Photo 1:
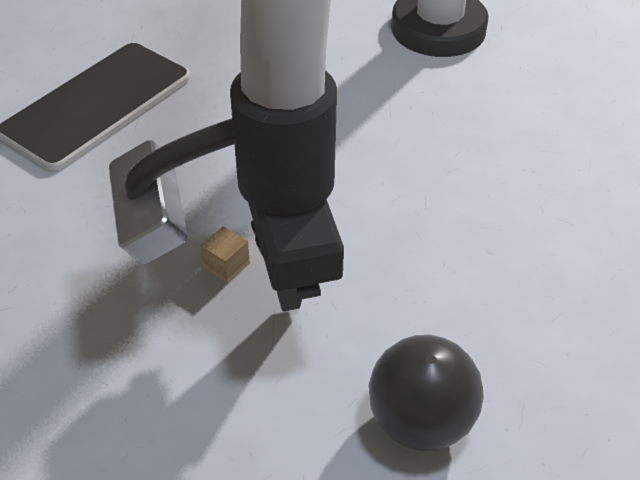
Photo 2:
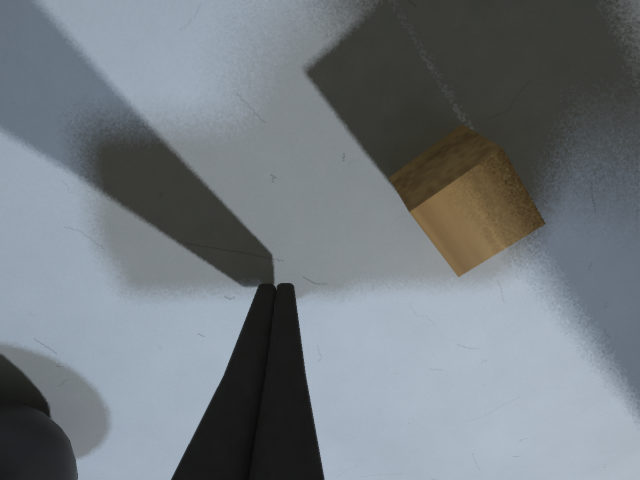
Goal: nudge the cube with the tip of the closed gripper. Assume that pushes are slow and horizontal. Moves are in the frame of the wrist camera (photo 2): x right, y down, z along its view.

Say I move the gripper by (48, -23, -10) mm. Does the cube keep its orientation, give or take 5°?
No

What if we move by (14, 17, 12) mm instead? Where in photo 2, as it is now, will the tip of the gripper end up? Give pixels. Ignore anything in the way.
(320, 341)
